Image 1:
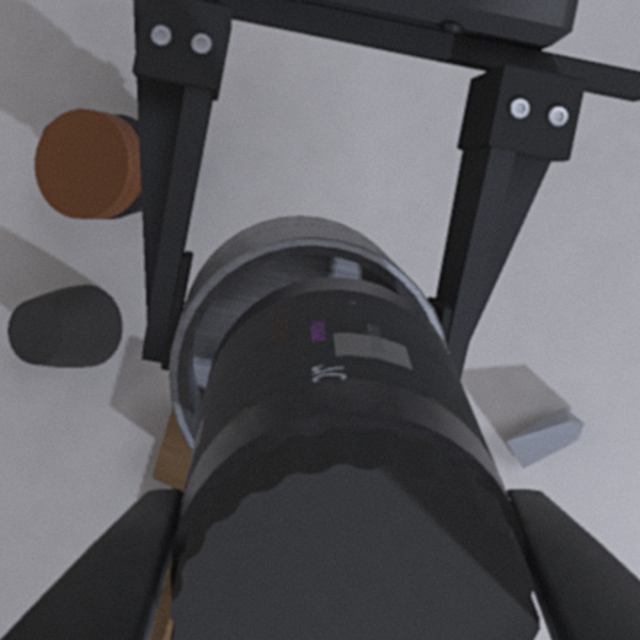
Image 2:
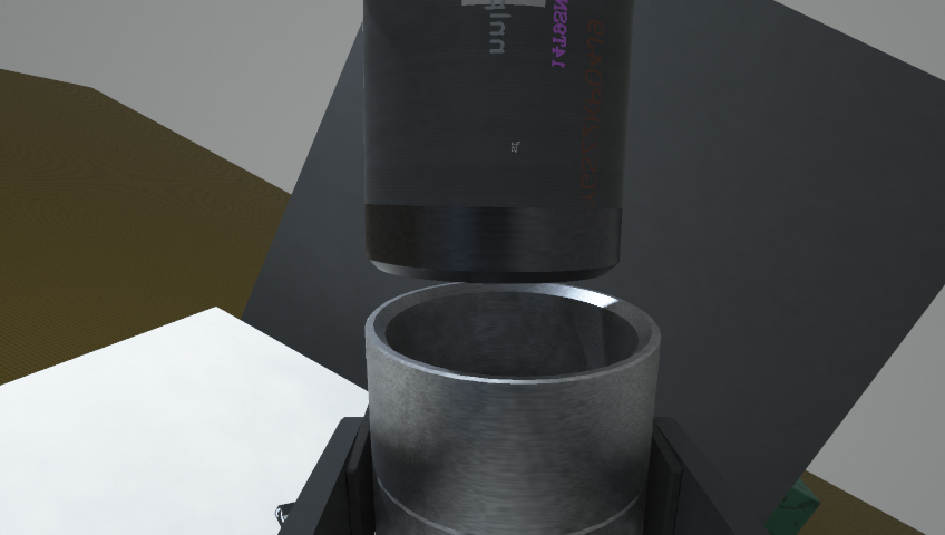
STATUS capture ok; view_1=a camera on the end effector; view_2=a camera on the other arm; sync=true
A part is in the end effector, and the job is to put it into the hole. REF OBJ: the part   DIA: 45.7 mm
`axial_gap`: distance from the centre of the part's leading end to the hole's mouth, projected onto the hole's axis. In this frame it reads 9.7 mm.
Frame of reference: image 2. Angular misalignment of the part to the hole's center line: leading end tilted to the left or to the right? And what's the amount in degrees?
Left, 1 degree

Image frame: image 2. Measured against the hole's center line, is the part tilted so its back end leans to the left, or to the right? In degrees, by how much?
Right, 1 degree

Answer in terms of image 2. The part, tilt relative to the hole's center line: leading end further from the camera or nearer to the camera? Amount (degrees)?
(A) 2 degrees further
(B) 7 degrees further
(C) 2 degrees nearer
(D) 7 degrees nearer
D

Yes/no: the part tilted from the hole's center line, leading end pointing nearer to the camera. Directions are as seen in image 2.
Yes

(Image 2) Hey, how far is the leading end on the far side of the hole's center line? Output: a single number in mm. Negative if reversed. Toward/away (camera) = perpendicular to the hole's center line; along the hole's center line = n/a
0.4

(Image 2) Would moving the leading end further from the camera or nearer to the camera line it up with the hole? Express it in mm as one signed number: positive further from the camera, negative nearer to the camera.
-0.4

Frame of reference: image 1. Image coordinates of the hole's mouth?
[310, 377]

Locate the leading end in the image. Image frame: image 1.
[331, 395]

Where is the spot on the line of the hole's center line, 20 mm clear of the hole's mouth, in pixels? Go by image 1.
[316, 401]

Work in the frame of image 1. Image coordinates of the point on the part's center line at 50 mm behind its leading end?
[342, 509]

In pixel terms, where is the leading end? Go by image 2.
[491, 265]

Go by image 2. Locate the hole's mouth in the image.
[509, 316]

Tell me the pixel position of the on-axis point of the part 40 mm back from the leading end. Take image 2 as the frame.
[496, 39]

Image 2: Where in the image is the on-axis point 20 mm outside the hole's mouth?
[511, 210]

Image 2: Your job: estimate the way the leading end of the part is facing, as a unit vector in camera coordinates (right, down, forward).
[-0.02, 0.99, 0.13]

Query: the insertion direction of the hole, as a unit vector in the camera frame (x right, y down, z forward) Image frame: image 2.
[0.00, 0.97, 0.24]

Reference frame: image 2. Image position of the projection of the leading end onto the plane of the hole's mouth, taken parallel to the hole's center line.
[490, 315]

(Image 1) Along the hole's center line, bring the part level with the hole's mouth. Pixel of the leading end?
[328, 383]
